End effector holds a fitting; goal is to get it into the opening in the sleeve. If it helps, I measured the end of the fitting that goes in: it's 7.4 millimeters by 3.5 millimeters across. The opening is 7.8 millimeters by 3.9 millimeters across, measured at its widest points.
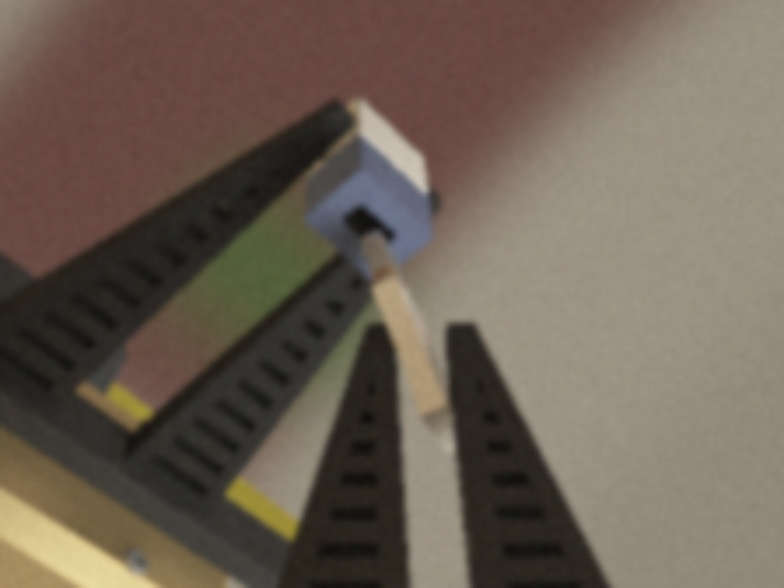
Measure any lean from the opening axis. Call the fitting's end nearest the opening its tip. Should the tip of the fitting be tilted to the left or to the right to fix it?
The tip should be tilted to the right.
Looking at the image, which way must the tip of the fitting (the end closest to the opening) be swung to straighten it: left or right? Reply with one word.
right
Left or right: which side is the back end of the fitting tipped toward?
Right
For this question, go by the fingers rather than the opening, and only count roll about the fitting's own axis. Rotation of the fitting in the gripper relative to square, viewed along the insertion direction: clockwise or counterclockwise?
Counterclockwise
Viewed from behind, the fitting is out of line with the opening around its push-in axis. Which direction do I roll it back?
Counterclockwise
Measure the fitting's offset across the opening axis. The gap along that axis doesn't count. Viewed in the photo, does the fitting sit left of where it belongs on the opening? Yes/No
No
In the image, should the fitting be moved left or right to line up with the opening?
Left
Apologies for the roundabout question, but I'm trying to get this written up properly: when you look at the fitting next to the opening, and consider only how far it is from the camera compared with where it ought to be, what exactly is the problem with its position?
It's too far from the camera
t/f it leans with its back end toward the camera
false
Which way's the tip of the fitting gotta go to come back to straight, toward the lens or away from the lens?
Away
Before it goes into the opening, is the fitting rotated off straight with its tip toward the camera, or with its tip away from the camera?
It's rotated with its tip toward the camera.
